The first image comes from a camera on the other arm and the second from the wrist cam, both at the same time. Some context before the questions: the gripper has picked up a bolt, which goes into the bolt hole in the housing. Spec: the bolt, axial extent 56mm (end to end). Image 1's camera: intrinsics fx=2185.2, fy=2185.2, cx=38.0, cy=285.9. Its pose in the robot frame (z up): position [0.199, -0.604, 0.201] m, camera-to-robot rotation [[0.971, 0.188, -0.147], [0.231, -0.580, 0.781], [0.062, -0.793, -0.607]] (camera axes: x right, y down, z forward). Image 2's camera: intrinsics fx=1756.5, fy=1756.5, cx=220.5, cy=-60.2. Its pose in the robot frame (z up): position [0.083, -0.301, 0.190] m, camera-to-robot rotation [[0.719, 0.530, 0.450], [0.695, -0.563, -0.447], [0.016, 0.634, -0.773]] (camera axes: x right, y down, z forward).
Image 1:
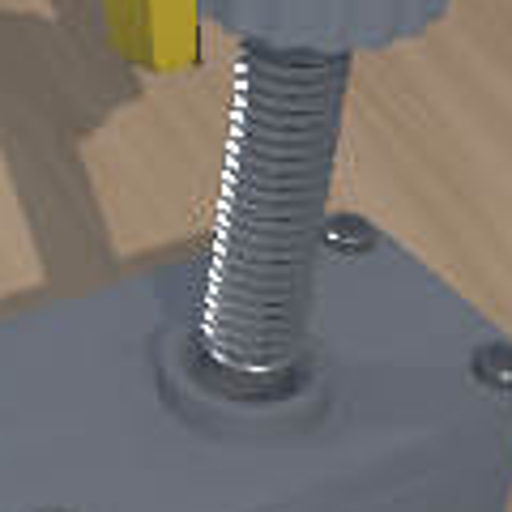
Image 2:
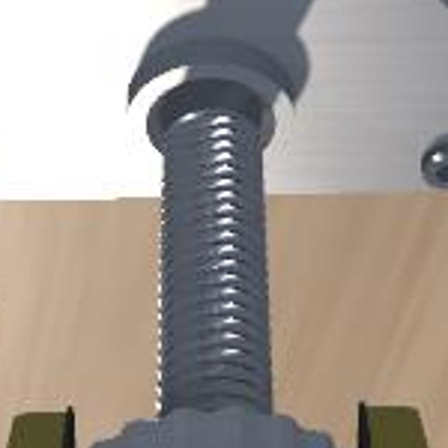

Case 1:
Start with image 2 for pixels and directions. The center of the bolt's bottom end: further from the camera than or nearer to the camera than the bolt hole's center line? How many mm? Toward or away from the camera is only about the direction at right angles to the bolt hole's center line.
0 mm
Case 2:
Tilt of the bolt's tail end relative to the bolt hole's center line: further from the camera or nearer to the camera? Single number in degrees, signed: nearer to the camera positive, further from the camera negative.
0.0
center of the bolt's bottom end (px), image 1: (251, 342)
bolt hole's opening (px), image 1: (246, 359)
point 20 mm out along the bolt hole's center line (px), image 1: (268, 218)
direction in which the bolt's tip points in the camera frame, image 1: [-0.06, 0.79, 0.61]
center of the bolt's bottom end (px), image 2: (212, 141)
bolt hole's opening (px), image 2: (210, 125)
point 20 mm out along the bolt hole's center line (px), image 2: (212, 255)
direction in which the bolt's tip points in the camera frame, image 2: [-0.01, -0.63, 0.77]
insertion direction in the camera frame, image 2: [-0.02, -0.63, 0.77]
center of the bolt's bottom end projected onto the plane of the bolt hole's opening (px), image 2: (212, 125)
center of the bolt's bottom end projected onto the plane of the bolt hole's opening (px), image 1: (248, 360)
